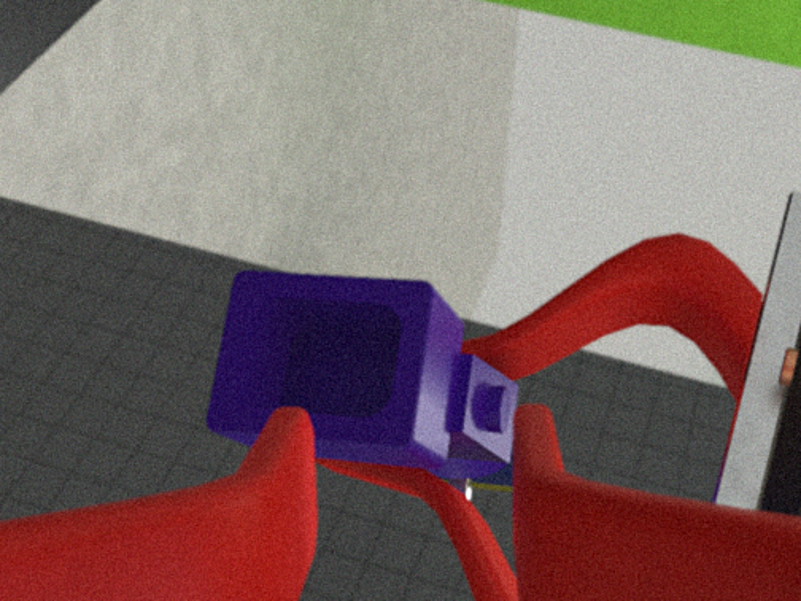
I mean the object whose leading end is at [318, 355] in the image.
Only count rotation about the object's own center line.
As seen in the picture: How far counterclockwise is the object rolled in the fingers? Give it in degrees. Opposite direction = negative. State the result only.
10

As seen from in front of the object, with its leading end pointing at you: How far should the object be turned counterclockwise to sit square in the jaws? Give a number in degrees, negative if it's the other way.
-10

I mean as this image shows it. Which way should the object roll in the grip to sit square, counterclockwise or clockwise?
Clockwise

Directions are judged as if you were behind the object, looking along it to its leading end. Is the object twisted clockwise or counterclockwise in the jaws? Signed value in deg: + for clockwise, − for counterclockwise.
10
